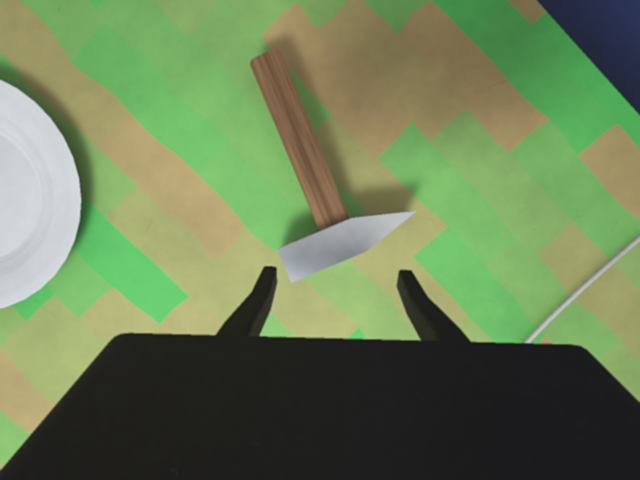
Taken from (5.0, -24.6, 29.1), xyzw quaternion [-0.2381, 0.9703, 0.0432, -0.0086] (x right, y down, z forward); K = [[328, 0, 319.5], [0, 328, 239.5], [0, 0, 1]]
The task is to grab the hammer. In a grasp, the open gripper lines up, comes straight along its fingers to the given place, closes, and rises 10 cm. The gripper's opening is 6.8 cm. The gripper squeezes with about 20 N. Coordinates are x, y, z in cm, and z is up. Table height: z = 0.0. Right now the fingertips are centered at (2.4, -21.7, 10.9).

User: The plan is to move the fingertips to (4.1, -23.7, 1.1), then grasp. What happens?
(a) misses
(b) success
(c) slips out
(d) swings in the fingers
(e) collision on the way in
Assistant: e

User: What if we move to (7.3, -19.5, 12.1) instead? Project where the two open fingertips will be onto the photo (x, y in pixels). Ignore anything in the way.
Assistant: (173, 275) and (301, 278)

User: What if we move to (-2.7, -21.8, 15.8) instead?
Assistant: (370, 352) and (531, 357)

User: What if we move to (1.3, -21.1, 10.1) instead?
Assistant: (291, 291) and (406, 294)

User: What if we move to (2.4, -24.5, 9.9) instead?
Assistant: (300, 231) and (416, 234)
